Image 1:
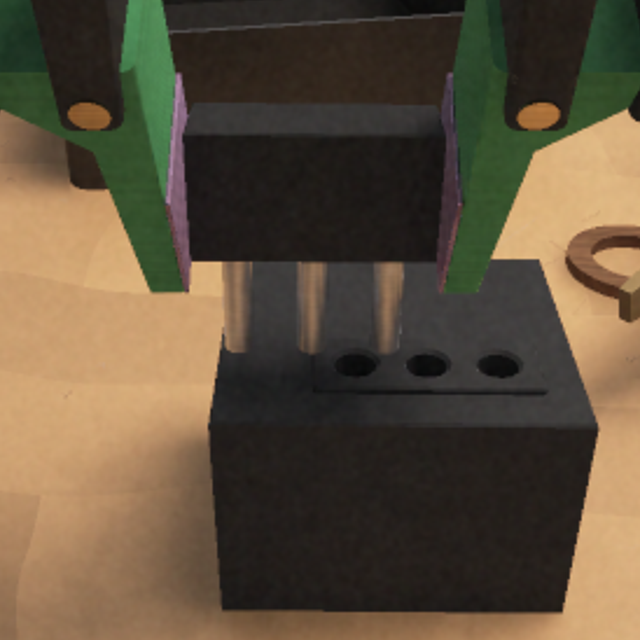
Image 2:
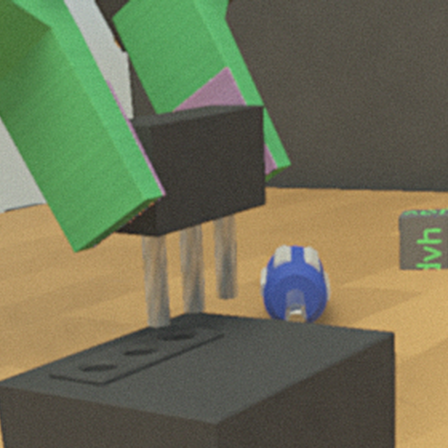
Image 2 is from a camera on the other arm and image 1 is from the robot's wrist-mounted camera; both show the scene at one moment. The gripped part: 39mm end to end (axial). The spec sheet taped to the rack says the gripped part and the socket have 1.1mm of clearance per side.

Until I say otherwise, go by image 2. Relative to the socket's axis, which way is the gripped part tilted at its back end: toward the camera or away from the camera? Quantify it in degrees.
Toward, 2 deg
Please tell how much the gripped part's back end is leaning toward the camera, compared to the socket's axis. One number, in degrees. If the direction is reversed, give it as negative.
2
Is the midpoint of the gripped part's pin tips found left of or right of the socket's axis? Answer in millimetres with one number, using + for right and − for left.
11.9
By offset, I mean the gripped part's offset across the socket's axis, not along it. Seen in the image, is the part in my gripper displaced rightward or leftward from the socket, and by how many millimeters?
Rightward, 11.9 mm
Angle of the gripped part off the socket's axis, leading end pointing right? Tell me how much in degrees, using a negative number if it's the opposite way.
-1
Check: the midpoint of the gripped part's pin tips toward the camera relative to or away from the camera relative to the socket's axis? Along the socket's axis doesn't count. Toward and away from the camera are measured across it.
Away
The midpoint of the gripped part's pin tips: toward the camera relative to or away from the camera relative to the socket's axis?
Away
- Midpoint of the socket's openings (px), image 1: [426, 362]
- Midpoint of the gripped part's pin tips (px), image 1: [312, 345]
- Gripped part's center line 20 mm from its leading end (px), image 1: [313, 237]
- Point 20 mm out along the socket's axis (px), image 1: [434, 258]
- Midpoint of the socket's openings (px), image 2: [139, 350]
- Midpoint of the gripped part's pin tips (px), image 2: [194, 309]
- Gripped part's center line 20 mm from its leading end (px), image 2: [189, 213]
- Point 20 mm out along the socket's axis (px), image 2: [130, 249]
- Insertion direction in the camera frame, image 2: [0.07, 0.93, 0.37]
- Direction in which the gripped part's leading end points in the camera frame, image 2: [0.06, 0.92, 0.40]
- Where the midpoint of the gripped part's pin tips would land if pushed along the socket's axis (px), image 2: [195, 327]
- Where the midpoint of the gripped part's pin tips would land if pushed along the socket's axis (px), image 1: [312, 364]
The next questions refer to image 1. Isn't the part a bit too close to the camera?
Yes
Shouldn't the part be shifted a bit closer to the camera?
No
